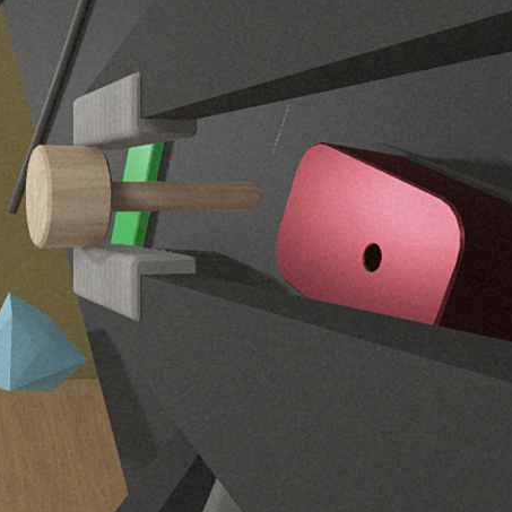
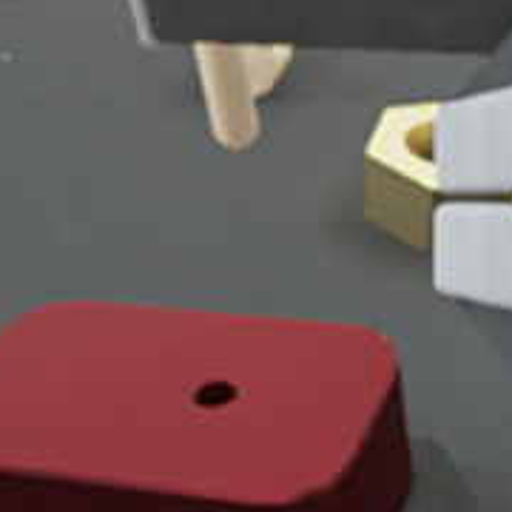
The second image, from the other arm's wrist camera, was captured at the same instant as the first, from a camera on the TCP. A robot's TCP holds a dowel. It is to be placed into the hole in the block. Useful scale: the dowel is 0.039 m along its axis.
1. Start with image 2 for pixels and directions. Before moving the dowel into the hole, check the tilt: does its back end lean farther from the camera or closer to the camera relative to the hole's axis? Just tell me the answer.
Closer
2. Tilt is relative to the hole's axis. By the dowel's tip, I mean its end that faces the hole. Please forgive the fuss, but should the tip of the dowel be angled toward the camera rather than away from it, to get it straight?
Yes
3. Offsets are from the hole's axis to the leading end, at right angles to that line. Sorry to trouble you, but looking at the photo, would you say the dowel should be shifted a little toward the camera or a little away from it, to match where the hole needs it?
toward
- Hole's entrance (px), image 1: (372, 257)
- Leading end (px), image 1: (260, 196)
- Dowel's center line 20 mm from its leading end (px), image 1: (148, 196)
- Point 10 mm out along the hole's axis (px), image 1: (325, 251)
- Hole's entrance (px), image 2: (215, 392)
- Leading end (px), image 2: (239, 144)
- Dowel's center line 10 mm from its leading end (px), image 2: (224, 69)
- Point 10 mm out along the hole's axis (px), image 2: (200, 324)
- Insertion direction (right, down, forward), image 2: [0.08, 0.85, 0.51]
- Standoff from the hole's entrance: 29 mm
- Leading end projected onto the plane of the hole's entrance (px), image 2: (278, 347)
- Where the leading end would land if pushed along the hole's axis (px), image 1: (402, 217)
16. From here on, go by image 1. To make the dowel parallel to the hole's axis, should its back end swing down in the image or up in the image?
Up
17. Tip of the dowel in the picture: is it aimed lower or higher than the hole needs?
higher
